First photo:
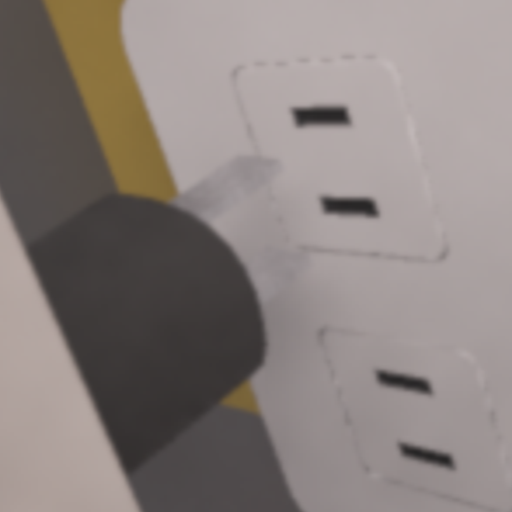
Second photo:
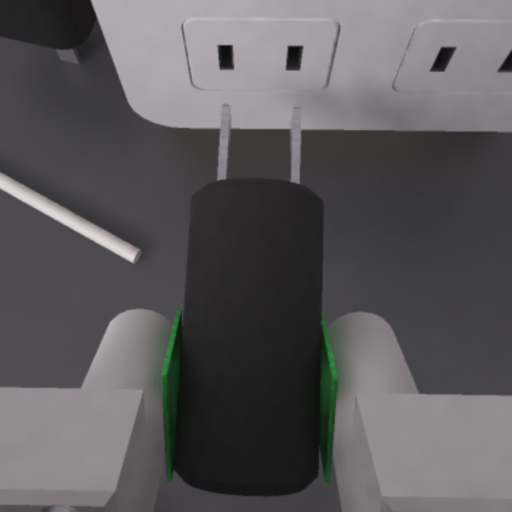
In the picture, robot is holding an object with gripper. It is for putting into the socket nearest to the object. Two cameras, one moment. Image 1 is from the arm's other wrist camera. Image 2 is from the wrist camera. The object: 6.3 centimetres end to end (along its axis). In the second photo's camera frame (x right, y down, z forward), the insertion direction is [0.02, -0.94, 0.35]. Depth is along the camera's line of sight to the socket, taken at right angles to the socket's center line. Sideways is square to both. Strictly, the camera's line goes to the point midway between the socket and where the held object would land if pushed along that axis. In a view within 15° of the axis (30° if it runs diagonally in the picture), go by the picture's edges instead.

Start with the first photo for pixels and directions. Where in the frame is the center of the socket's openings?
(334, 162)
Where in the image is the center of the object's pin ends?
(277, 208)
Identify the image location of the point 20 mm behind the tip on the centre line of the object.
(156, 295)
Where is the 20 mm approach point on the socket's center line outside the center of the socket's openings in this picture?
(243, 250)
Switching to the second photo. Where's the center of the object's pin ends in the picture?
(261, 111)
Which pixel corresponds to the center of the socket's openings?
(260, 58)
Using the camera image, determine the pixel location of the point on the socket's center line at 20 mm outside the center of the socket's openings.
(258, 154)
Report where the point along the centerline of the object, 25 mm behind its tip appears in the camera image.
(255, 246)
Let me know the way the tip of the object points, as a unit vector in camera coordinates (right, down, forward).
[0.05, -0.98, 0.20]
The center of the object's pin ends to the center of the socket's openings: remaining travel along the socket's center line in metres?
0.0104 m
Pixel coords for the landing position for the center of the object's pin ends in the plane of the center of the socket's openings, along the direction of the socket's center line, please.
(262, 63)
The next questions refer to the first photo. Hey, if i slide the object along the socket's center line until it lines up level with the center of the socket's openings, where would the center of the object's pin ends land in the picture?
(322, 164)
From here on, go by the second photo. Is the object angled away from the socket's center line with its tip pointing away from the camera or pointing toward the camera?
toward
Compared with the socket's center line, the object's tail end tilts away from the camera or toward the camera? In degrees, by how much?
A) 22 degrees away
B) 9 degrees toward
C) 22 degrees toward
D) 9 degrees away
D
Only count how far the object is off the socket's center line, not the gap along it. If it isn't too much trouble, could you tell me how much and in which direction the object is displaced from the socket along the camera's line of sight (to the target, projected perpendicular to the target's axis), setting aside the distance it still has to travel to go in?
1.8 mm away from the camera
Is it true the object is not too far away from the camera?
No
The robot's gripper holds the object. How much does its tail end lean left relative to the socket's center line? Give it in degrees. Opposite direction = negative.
2
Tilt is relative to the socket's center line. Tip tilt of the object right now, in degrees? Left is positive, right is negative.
-2°
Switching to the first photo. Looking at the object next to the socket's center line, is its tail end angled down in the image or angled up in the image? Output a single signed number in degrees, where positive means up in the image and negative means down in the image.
7
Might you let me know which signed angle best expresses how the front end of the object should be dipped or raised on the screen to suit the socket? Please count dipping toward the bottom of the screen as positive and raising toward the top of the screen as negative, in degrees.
-7°
